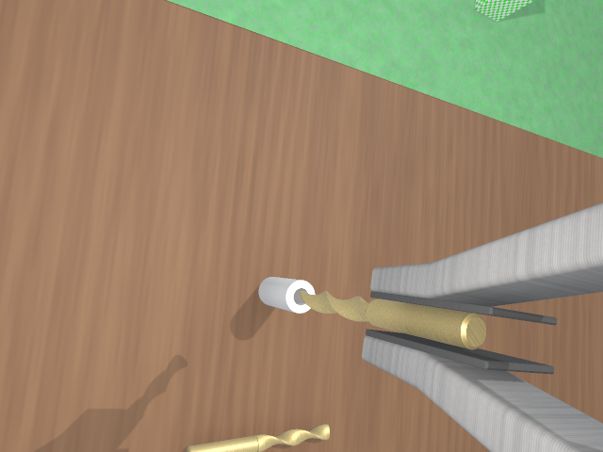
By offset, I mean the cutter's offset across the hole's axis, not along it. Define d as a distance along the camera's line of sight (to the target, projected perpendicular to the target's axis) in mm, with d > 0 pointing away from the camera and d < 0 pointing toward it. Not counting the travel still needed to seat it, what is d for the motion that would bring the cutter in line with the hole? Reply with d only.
18.2

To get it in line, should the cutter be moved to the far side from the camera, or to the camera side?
To the far side from the camera, 18.2 mm.
